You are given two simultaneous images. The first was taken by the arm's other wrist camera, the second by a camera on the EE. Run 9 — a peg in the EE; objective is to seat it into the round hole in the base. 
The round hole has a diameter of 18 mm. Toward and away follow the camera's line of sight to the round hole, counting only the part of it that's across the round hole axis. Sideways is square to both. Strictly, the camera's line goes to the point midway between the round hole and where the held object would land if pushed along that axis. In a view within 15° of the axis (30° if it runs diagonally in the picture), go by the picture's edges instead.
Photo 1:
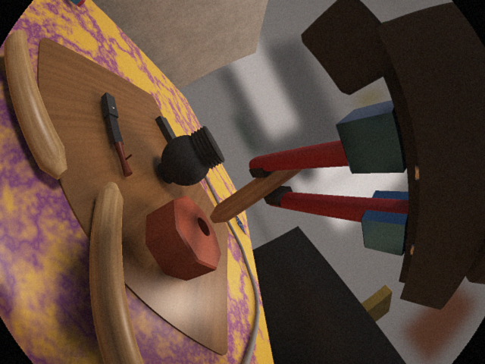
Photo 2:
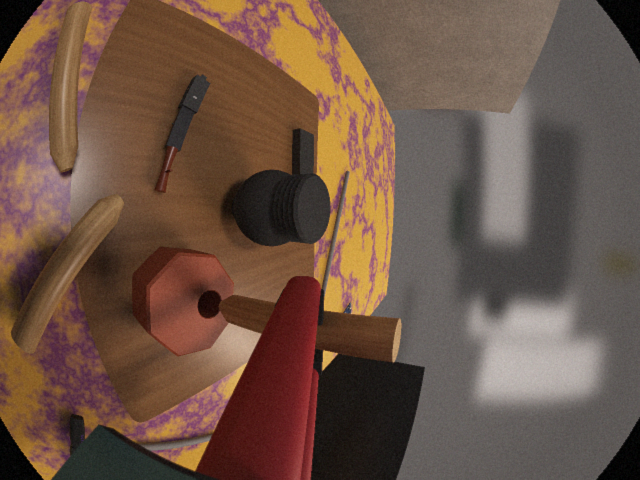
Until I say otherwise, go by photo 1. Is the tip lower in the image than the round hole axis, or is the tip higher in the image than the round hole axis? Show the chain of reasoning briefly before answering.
Tip at (212, 219), round hole at (203, 226)
Gap along the axis ≈ 8.9 mm
Pushed straight in, it lands at (204, 223)
Its miss has a component of 1.9 px toward the top of the picture
Scale that way ≈ 1.15 px/mm
Offset = 1.9 / 1.15 = 1.7 mm
Final answer: higher

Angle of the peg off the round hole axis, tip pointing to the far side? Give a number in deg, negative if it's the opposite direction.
+2

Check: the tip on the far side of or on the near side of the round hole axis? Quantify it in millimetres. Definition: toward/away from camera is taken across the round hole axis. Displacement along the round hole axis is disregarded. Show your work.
Photo 1: tip at (212, 219), round hole at (203, 226)
Photo 2: tip at (223, 306), round hole at (210, 304)
Let g be the gap along the axis, d the offset away from photo 1's camera, and s the offset downward in photo 1
s ≈ -1.7 mm
In photo 1 it looks 9.6 mm out along the axis: 0.94 g + 0.35 d = 9.6
In photo 2 it looks 7.9 mm out along the axis: 0.63 g + 0.73 d + 0.26 s = 7.9
Solving: g = 8.8 mm, d = 3.9 mm
Final answer: 3.9 mm to the far side

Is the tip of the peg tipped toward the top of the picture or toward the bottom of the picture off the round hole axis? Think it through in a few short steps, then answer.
Tip at (212, 219)
50 mm back along its center line: (260, 187)
If it were straight, that would be at (264, 192)
The difference has a component of 6.2 px toward the top of the picture
At about 1.2 px/mm, that's 6.2 / 1.2 = 5.2 mm
Its tail end leans asin(5.2 / 50) = 6° that way, so its tip points toward the bottom of the picture
Final answer: down

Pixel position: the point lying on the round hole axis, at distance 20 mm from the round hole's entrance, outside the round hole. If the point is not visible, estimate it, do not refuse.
(223, 216)

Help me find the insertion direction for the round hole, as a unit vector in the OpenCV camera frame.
[-0.88, 0.48, 0.04]

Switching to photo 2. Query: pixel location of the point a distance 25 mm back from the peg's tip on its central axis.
(252, 314)

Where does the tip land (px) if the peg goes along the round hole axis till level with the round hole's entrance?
(215, 302)
